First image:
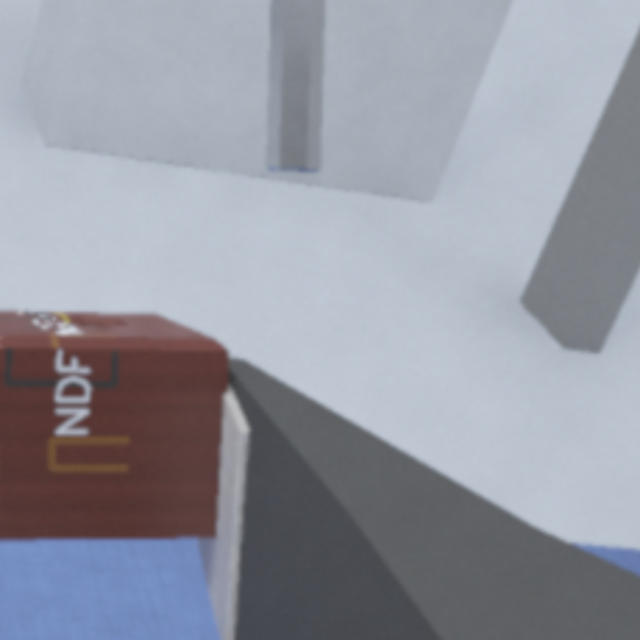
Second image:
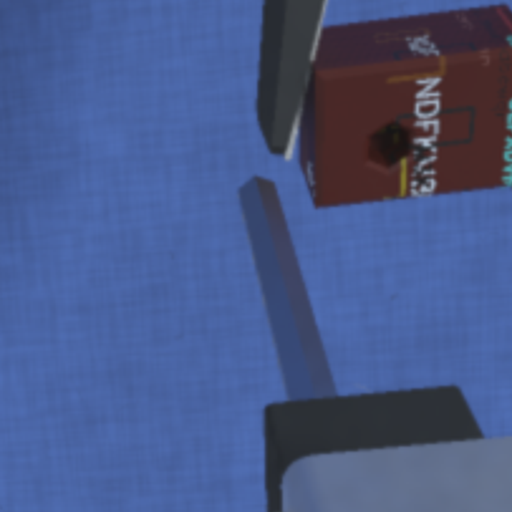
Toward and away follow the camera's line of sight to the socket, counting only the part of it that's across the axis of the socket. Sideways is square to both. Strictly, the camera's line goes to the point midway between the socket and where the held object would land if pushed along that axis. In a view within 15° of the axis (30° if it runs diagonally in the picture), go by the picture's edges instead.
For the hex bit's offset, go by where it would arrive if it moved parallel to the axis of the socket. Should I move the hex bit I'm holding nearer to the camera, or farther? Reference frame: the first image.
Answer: I should move it nearer.
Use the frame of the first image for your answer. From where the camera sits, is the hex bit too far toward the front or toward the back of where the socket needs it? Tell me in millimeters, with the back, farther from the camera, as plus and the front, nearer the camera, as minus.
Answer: +3.9 mm
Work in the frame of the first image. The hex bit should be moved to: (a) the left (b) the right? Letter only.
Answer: a
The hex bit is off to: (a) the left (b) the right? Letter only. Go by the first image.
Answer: b
